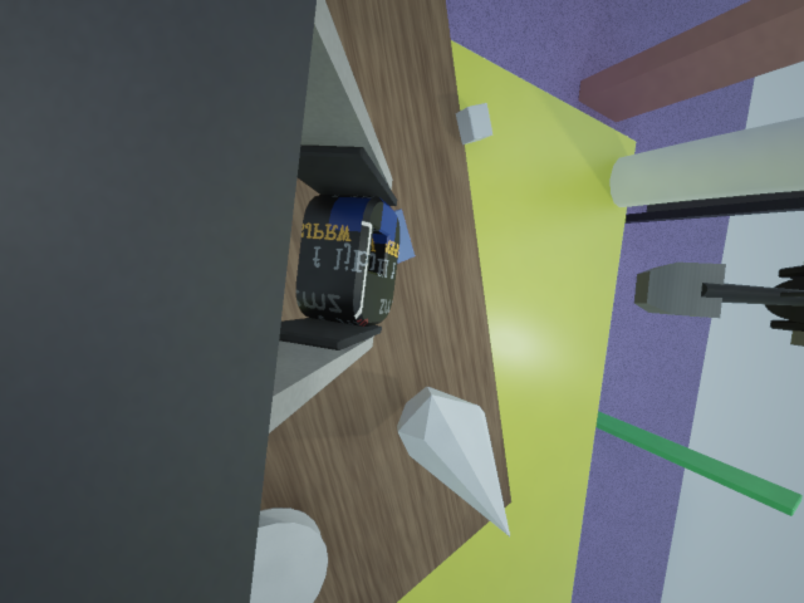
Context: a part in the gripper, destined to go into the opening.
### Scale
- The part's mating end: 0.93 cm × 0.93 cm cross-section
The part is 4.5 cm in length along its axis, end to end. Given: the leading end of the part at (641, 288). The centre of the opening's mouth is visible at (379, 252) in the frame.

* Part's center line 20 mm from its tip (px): (775, 296)
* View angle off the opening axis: 67.6 degrees
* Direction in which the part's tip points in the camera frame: [-0.95, -0.09, 0.30]
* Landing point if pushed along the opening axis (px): (381, 263)
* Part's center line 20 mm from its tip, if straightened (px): (775, 300)
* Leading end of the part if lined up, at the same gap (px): (647, 275)

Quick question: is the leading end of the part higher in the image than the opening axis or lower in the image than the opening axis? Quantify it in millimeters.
Lower, 3 mm

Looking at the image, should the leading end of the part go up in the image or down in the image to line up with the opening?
Up

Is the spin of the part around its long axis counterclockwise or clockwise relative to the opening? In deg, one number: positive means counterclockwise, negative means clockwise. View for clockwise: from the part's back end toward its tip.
0.0

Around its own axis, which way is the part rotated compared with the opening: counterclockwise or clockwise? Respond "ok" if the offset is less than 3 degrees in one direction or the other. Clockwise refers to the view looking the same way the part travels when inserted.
ok

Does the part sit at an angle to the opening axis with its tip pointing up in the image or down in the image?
Down

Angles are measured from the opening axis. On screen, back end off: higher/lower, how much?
Higher, 2.1°
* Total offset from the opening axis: 3 mm
